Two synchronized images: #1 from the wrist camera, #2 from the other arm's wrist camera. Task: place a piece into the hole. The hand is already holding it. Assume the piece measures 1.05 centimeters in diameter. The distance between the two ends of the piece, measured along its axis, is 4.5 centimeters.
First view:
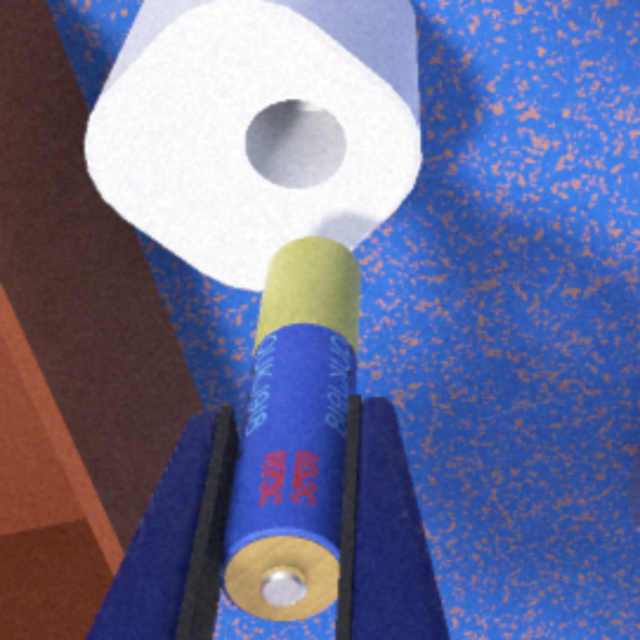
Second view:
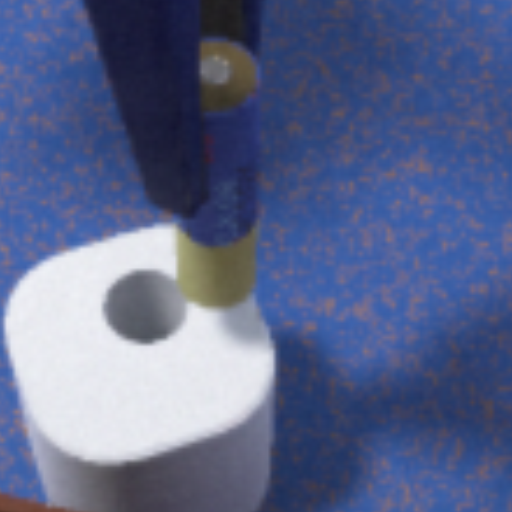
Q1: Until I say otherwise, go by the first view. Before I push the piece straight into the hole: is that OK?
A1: No. Shift the piece 3.8 mm left and 9.5 mm towards the camera. Then push it straight in.
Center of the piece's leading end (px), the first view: (313, 274)
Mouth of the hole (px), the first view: (295, 145)
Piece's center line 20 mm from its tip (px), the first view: (302, 389)
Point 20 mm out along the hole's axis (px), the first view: (282, 237)
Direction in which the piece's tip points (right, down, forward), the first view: [-0.07, -0.45, 0.89]
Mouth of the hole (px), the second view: (145, 306)
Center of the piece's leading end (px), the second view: (216, 277)
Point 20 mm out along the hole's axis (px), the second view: (139, 229)
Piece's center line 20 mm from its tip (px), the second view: (215, 194)
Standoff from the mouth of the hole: 12.0 mm
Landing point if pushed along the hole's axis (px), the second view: (216, 321)
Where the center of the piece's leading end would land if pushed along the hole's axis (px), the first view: (319, 217)
